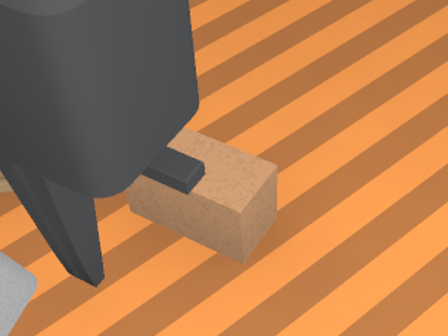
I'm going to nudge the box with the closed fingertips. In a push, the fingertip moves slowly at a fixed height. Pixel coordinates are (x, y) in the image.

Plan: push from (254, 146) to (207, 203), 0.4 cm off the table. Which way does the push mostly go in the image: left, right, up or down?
down

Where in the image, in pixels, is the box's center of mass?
(200, 189)

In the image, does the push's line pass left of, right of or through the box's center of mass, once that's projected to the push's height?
Through it

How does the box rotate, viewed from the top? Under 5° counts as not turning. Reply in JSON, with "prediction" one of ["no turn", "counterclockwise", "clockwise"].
{"prediction": "no turn"}
